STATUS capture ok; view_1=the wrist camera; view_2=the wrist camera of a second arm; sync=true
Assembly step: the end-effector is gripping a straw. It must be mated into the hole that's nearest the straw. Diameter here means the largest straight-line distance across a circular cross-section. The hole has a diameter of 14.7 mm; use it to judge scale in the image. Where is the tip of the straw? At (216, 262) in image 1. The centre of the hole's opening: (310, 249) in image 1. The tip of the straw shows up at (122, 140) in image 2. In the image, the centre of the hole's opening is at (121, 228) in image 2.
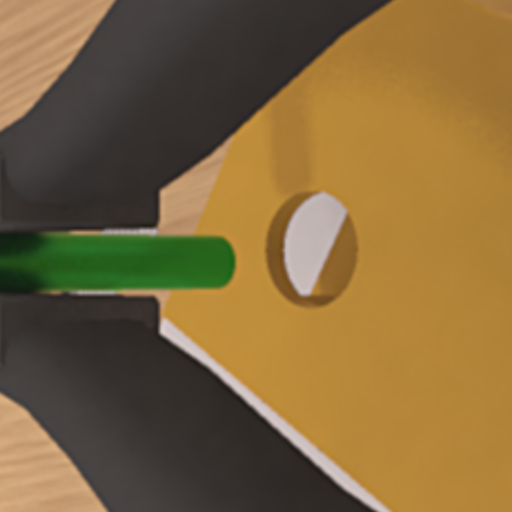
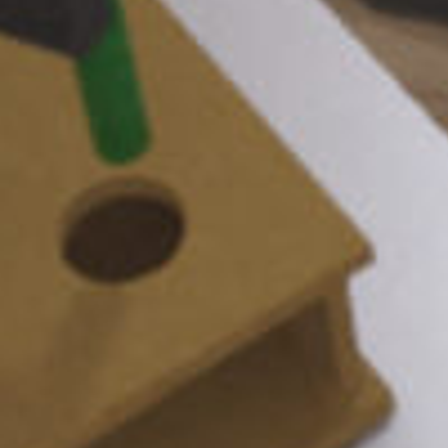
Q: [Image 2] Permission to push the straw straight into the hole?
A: Yes. It's lined up and straight, so push it straight in.
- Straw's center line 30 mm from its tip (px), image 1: (18, 262)
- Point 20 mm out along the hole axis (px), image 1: (195, 248)
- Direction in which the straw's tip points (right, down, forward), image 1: [0.83, 0.00, 0.56]
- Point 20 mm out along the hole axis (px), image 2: (94, 117)
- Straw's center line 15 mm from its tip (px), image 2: (101, 52)
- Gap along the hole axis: 15 mm
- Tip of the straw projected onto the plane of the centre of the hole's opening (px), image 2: (141, 222)
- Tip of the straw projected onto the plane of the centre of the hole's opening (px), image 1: (299, 262)
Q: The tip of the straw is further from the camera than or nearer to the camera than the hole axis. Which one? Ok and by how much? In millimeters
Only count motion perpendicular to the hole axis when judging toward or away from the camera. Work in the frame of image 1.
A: Further, 2 mm
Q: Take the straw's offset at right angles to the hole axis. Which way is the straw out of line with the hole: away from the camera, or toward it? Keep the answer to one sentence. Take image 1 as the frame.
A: It is out of line away from the camera.
